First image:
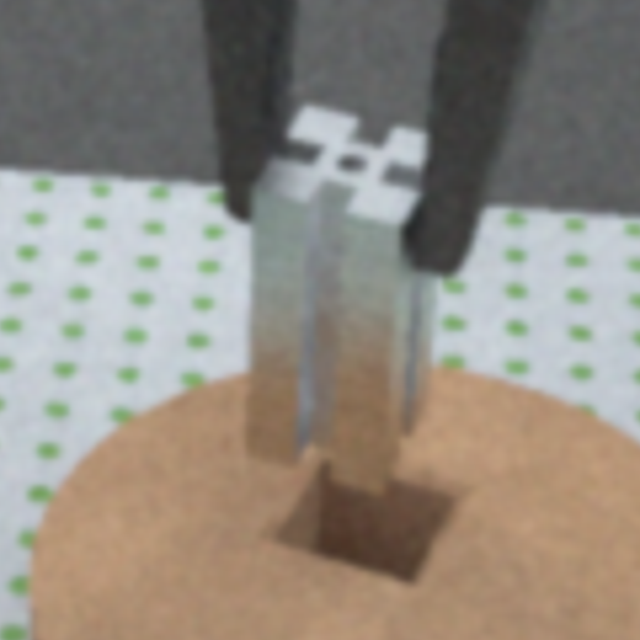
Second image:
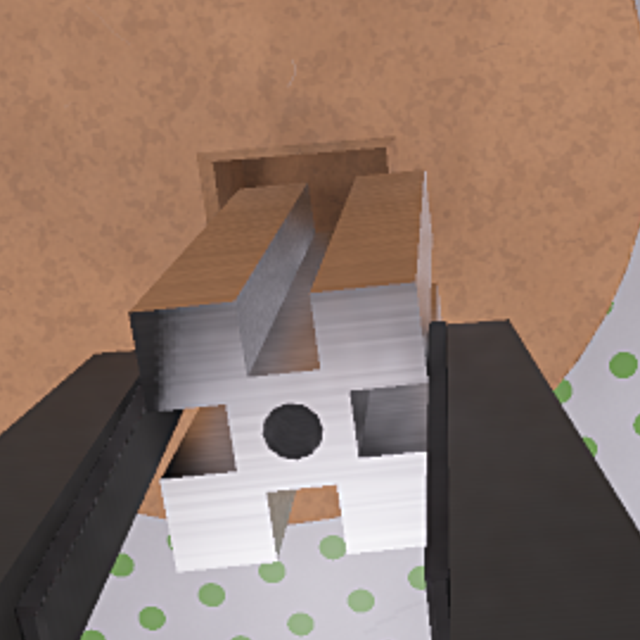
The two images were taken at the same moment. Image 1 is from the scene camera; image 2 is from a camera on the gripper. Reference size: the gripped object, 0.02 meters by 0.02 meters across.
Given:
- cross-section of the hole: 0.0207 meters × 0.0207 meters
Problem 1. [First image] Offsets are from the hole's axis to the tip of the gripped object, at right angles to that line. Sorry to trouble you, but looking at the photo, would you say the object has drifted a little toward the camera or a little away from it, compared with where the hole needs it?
away
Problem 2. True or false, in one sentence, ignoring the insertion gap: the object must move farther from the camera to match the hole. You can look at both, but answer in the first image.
False, it must not move farther from the camera.
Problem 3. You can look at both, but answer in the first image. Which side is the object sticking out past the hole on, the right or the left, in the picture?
left
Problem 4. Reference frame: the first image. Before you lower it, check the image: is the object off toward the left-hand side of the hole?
Yes
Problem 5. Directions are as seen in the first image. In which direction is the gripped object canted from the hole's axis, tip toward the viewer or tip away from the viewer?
away
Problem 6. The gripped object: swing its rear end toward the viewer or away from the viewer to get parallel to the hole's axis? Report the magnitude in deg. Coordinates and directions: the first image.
away, 2°
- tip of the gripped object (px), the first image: (337, 430)
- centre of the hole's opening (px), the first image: (366, 511)
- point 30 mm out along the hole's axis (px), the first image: (381, 343)
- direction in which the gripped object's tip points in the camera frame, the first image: [0.02, 0.81, 0.59]
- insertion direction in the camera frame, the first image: [0.00, 0.83, 0.56]
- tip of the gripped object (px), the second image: (344, 269)
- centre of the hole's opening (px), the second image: (308, 241)
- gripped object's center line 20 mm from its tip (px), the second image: (327, 322)
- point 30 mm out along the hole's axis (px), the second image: (275, 326)
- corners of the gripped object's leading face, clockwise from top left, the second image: (239, 189), (424, 169), (444, 345), (267, 364)
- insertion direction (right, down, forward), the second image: [-0.04, -0.31, 0.95]
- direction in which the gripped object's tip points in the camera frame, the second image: [-0.03, -0.26, 0.96]
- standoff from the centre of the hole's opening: 12.9 mm
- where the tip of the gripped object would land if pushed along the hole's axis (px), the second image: (352, 237)
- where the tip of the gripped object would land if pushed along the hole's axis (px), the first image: (331, 501)
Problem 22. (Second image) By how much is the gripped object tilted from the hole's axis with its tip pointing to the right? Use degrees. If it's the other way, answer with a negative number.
1
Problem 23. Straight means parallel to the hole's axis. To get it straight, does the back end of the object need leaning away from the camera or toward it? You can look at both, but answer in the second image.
Away from the camera
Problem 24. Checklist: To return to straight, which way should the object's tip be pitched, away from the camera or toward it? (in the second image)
The tip should be pitched 2° toward the camera.
